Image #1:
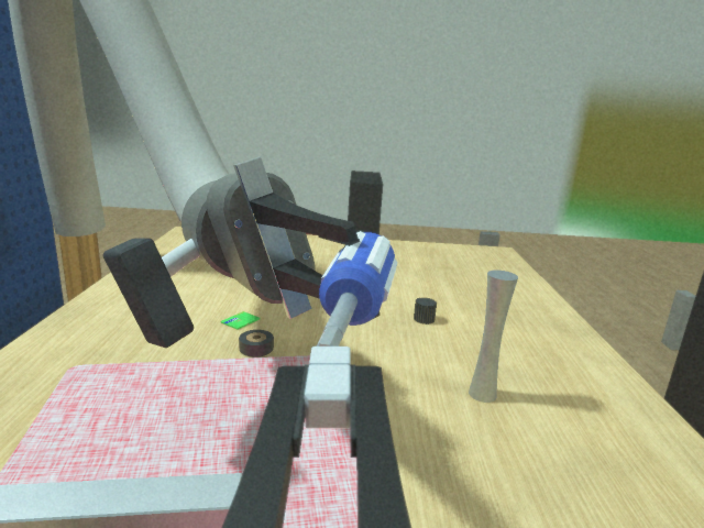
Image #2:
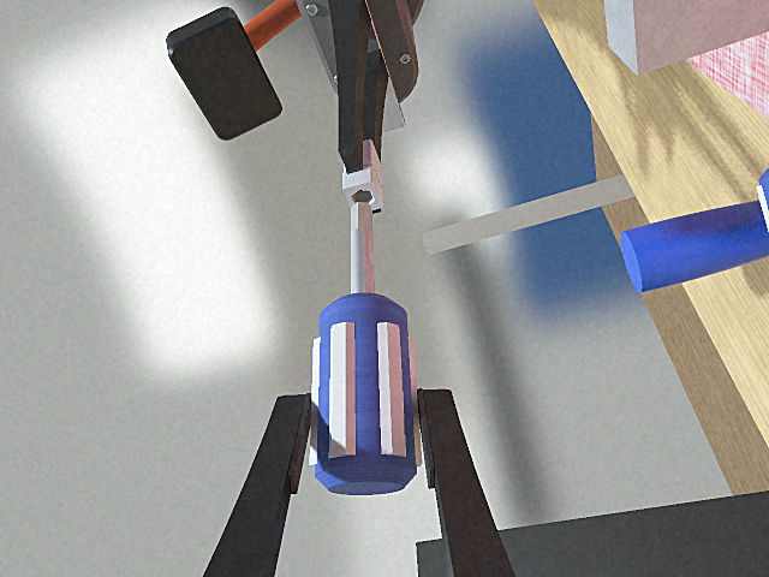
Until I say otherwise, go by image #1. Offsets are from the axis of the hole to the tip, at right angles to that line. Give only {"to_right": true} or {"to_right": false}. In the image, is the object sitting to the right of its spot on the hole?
{"to_right": false}
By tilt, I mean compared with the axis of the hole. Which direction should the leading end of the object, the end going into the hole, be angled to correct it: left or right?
right
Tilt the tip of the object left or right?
Right
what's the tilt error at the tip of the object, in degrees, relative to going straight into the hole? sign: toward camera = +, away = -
-4°
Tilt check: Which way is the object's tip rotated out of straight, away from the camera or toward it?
The tip is rotated 4° away from the camera.
